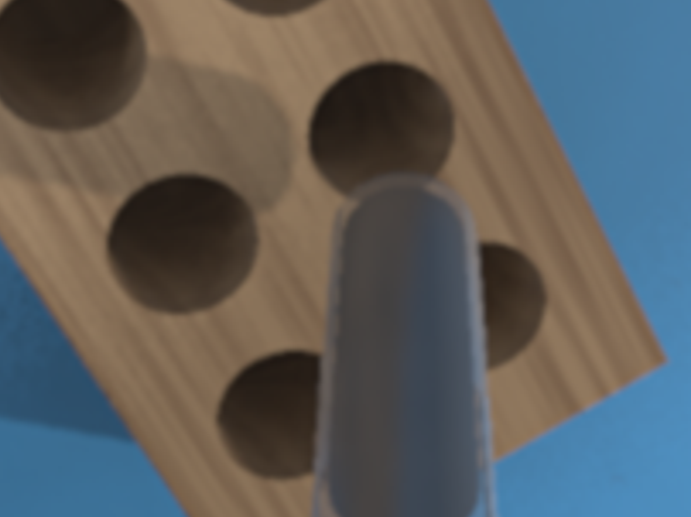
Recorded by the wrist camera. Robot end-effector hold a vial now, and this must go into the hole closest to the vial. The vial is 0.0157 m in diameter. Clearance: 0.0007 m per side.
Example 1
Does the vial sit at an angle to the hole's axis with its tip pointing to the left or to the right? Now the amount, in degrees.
13° right
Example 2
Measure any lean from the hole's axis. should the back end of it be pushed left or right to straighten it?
right
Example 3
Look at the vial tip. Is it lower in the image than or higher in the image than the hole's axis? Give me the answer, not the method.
Lower
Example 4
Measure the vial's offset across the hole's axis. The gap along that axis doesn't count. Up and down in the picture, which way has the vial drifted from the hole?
Down
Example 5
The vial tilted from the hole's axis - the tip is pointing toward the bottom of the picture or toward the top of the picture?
Up
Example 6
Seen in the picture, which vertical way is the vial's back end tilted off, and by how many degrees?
Down, 6°
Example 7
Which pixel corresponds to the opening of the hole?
(382, 133)
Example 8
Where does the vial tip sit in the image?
(403, 232)
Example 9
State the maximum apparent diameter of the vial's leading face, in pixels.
130
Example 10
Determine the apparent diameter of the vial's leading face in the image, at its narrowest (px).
113
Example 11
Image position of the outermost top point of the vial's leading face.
(403, 174)
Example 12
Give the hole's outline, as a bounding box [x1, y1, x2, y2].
[307, 60, 455, 203]
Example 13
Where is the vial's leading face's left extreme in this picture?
(338, 231)
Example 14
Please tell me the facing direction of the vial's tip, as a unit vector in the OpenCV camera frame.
[-0.03, -0.45, 0.89]
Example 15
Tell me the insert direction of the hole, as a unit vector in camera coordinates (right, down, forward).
[-0.25, -0.34, 0.91]
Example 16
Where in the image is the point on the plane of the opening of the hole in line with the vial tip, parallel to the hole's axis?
(381, 195)
